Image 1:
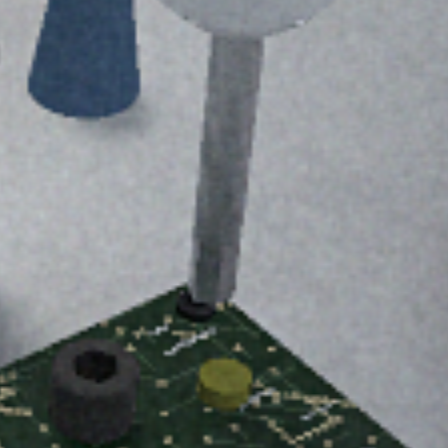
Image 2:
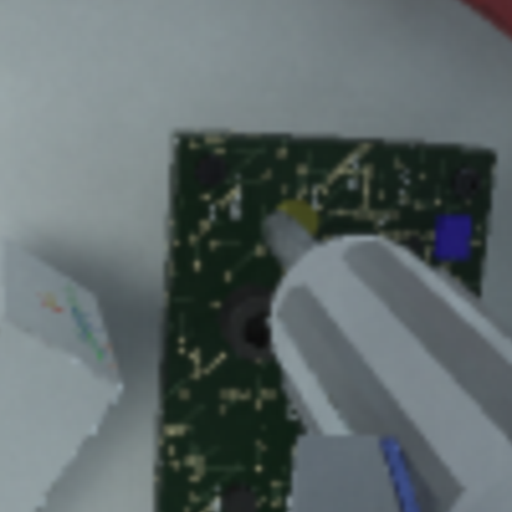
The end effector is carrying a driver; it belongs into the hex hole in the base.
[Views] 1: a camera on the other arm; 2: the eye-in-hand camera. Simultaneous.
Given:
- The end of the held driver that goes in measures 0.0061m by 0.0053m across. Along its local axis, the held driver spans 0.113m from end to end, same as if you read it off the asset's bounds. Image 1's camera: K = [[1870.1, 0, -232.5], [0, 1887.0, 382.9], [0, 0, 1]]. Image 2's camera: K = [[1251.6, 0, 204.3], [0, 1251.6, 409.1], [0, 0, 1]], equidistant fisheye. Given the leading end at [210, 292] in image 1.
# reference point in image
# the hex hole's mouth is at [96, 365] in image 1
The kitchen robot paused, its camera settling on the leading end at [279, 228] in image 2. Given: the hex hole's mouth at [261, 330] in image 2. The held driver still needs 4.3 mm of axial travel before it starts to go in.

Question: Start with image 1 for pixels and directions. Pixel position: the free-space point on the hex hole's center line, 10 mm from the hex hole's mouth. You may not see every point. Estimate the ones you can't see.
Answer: [102, 306]
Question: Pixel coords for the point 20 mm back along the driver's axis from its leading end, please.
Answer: [224, 167]
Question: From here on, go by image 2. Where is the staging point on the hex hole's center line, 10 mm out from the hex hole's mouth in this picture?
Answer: [274, 348]
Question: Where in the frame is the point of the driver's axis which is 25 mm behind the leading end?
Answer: [315, 272]
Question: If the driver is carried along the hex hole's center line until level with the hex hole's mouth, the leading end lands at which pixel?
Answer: [273, 223]
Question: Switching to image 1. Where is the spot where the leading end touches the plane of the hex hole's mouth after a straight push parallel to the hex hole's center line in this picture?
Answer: [206, 318]
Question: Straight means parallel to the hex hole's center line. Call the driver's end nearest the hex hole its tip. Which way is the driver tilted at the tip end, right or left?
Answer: Right
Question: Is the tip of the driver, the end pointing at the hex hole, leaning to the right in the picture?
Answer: Yes
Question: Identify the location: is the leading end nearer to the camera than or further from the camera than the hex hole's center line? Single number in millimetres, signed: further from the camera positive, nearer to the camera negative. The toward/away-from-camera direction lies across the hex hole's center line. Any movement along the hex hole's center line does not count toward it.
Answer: 11.8
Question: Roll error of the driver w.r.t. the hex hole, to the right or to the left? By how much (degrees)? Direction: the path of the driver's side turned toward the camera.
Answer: Hard to tell from this view: somewhere between 15 deg left and 14 deg right. A closer look or another angle would help.
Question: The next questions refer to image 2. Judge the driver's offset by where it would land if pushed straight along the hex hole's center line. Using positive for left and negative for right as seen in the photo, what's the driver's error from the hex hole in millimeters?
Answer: -1.7 mm
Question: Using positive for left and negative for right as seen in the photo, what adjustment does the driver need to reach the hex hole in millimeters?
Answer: +1.7 mm
